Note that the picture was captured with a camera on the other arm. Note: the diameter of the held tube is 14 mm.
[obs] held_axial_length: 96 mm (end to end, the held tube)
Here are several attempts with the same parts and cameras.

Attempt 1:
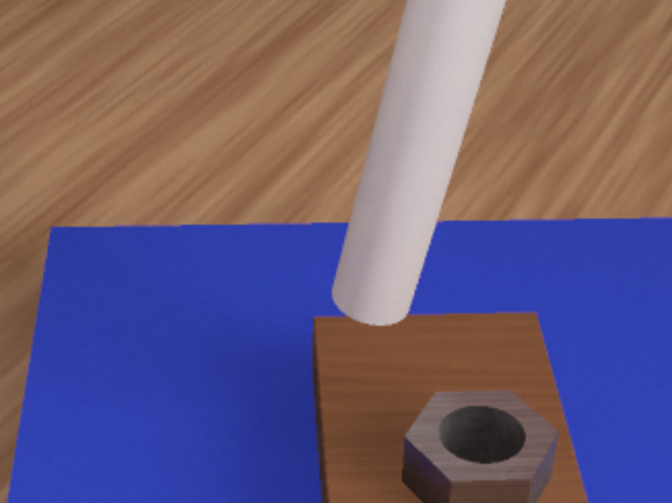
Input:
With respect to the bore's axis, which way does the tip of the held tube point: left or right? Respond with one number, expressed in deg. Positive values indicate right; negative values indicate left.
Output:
-11

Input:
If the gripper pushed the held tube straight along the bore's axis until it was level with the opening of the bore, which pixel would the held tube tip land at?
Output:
(369, 325)

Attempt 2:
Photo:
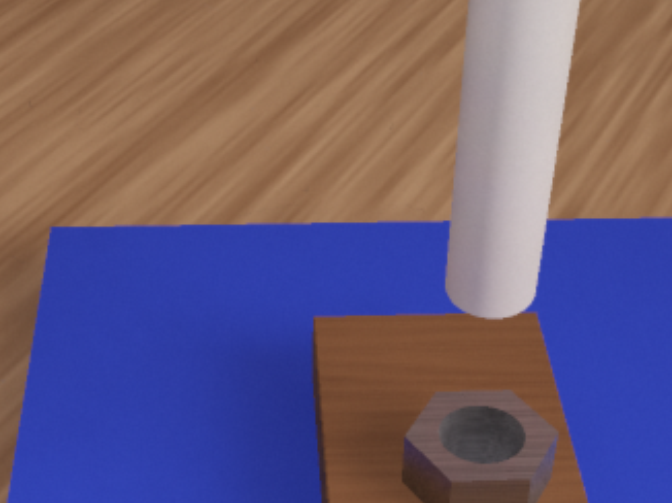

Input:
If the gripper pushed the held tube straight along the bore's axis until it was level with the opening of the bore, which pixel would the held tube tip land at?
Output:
(476, 410)

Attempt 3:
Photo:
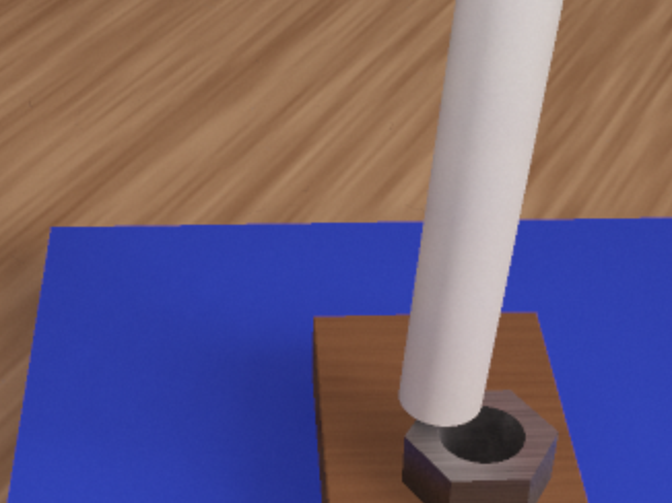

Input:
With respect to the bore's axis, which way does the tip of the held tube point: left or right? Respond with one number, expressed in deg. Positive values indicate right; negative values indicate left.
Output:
-4

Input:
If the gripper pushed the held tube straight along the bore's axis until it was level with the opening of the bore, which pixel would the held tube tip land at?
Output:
(439, 402)

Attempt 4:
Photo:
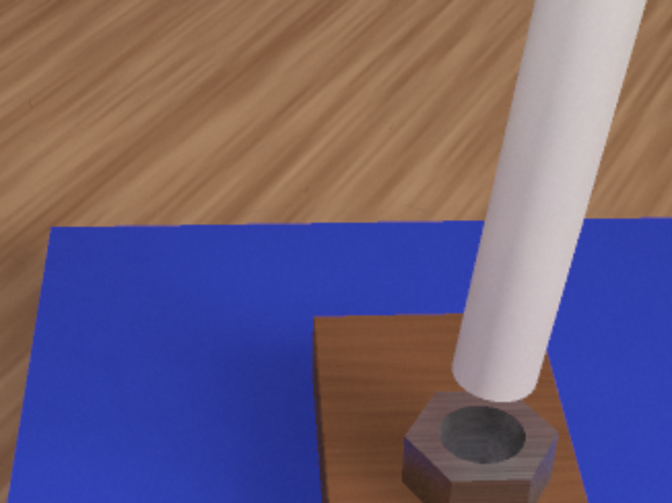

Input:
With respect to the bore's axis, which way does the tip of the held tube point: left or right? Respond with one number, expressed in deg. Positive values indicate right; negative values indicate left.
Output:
-6

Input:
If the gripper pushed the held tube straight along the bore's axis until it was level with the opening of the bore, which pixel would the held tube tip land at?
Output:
(489, 412)
